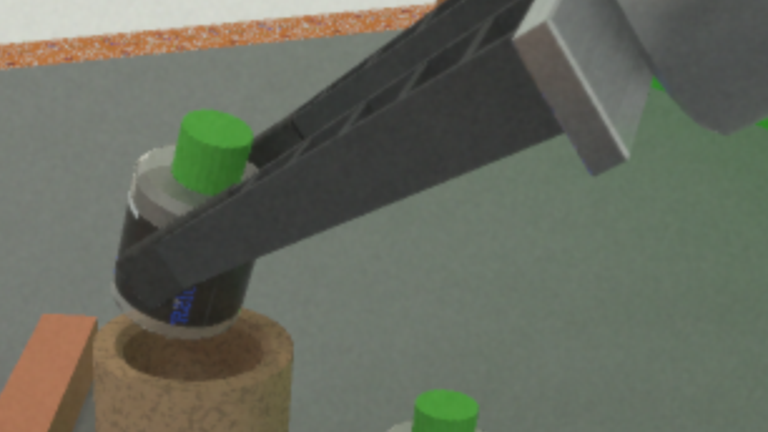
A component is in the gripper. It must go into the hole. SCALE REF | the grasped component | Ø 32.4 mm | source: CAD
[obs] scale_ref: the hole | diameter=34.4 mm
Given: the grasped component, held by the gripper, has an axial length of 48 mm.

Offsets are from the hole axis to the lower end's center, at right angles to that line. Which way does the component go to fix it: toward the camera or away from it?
Toward the camera, 10.6 mm.
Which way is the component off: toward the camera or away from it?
Away from the camera, 10.6 mm.
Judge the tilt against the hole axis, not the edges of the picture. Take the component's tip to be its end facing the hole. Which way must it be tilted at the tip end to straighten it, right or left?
right
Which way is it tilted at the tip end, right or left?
left
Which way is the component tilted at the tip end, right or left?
Left
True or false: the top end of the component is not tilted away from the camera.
True
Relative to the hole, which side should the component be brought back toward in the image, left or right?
Right
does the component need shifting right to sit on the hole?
yes
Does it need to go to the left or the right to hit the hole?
right
